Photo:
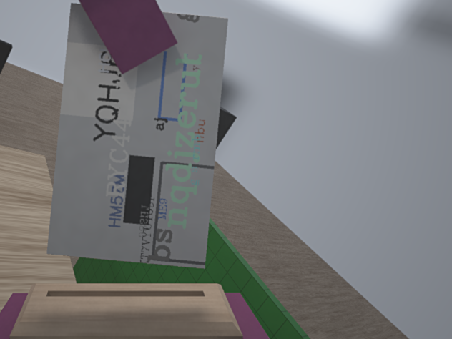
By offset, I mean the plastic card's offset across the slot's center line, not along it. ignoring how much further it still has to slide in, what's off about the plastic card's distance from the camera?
it's too close

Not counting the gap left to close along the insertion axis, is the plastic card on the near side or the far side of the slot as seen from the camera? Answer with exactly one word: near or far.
near

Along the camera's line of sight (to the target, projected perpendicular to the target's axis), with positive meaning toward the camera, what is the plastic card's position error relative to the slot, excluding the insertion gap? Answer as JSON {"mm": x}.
{"mm": 2.6}

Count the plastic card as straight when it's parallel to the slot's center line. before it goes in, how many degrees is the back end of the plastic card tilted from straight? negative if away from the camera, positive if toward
-5.1°

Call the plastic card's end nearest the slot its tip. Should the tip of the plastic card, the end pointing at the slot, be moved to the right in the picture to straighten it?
Yes
